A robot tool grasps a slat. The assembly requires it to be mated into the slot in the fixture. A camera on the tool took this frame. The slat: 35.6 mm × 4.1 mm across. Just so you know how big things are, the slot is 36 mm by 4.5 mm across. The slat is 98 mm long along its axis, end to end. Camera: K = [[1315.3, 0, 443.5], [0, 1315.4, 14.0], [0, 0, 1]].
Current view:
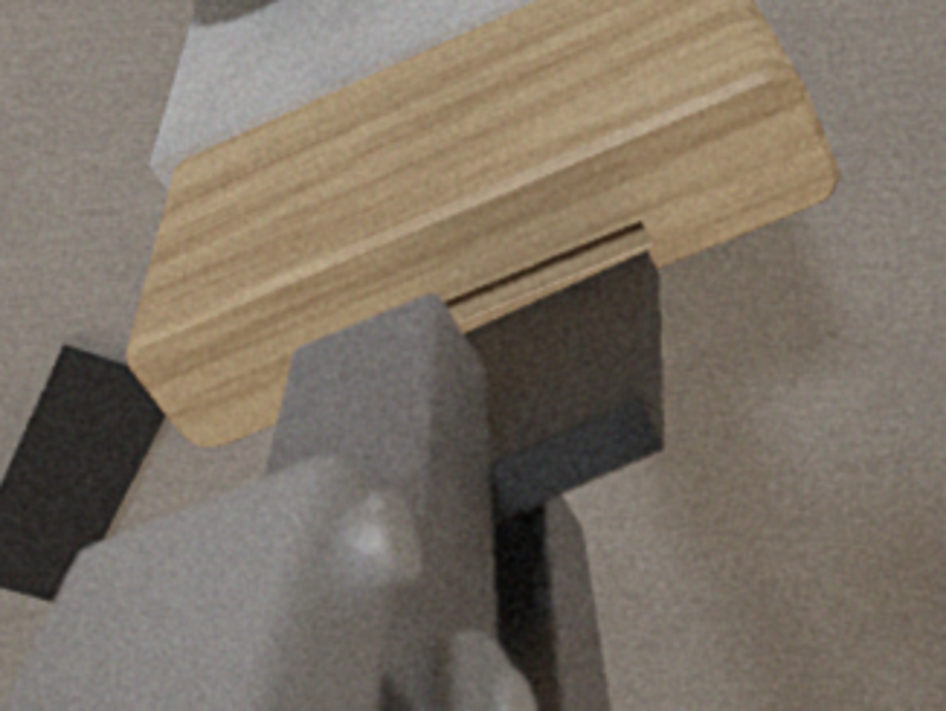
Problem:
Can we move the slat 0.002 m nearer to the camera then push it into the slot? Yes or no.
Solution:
No. Tilt the slat's back end 6° to the right and 32° further from the camera, pivoting on its leading end. Then make that move, and slide it straight in.
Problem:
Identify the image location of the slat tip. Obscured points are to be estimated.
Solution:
(543, 311)
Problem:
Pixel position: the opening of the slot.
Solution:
(536, 277)
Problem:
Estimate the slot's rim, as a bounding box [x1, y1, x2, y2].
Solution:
[423, 221, 652, 331]
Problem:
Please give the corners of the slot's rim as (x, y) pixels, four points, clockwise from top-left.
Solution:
(423, 311), (641, 221), (652, 243), (436, 331)
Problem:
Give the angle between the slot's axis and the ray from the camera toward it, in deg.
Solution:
38°
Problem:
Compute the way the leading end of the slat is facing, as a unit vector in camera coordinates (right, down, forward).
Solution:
[0.16, 0.06, 0.99]
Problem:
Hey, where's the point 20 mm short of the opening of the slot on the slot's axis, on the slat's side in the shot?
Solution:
(552, 367)
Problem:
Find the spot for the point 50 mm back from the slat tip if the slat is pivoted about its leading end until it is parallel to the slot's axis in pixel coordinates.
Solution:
(591, 595)
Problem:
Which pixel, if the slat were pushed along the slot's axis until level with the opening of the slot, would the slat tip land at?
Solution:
(539, 285)
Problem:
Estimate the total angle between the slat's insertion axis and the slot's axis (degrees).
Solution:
32°
